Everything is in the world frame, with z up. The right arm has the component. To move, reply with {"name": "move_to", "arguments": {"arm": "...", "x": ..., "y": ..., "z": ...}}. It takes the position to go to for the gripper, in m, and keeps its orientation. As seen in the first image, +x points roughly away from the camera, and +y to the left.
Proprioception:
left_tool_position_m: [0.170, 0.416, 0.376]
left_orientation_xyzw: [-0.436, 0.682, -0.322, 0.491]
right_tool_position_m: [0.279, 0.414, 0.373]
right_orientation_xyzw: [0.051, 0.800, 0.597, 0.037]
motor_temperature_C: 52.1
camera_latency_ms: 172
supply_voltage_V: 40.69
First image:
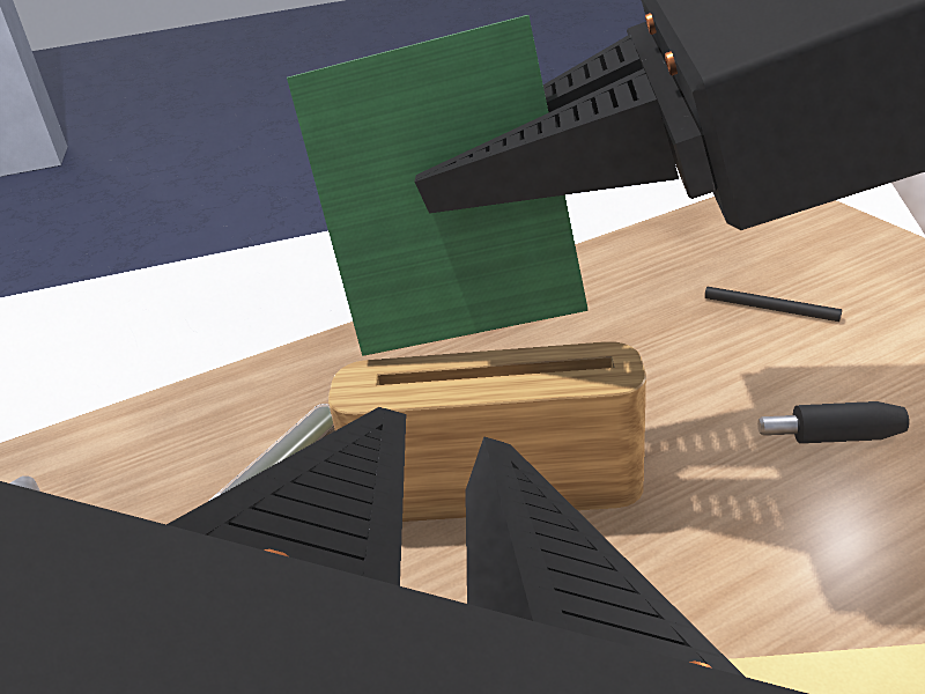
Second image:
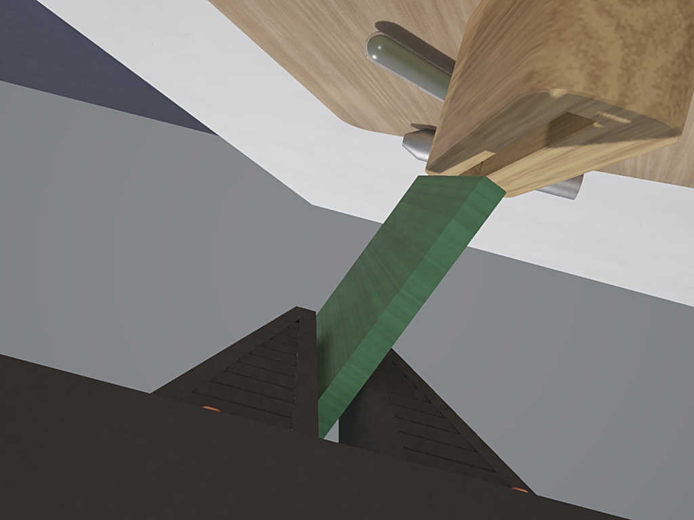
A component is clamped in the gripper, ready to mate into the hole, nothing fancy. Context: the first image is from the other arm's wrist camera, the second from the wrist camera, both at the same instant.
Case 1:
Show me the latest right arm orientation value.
[0.051, 0.800, 0.597, 0.037]

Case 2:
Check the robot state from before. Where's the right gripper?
[0.279, 0.414, 0.373]

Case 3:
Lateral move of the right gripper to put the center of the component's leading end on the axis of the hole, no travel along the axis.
{"name": "move_to", "arguments": {"arm": "right", "x": 0.270, "y": 0.410, "z": 0.373}}
